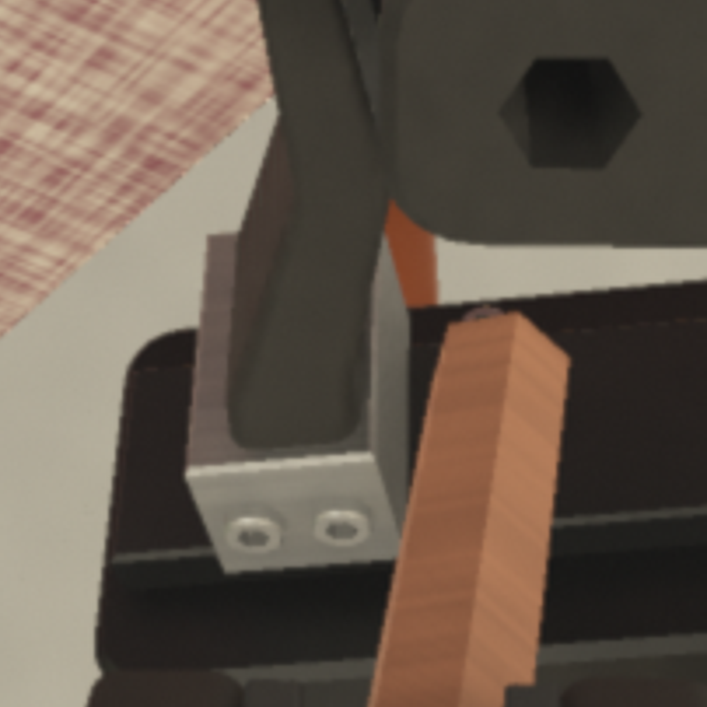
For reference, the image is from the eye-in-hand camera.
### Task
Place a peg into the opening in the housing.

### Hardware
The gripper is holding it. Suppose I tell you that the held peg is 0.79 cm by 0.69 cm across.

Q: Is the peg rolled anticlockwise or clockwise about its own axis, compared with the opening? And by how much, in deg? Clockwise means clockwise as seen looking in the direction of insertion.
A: 17° anticlockwise
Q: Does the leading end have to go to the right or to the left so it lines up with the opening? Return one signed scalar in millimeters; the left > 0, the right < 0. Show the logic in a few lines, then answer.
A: Leading end at (501, 364), opening at (570, 113)
Gap along the axis ≈ 19.0 mm
Pushed straight in, it lands at (492, 193)
Its miss has a component of 84.7 px to the left
Scale that way ≈ 15.82 px/mm
Offset = 84.7 / 15.82 = 5.4 mm
=> -5.4
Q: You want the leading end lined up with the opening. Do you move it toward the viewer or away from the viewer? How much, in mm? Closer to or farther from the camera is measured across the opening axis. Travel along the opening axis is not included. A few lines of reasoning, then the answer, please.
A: Leading end at (501, 364), opening at (570, 113)
Gap along the axis ≈ 19.0 mm
Pushed straight in, it lands at (492, 193)
Its miss has a component of 73.3 px away from the viewer
Scale that way ≈ 13.92 px/mm
Offset = 73.3 / 13.92 = 5.3 mm
=> 5.3 mm toward
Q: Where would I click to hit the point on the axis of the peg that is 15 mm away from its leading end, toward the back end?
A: (474, 534)
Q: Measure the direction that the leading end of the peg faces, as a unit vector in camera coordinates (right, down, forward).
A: [0.14, -0.36, 0.92]
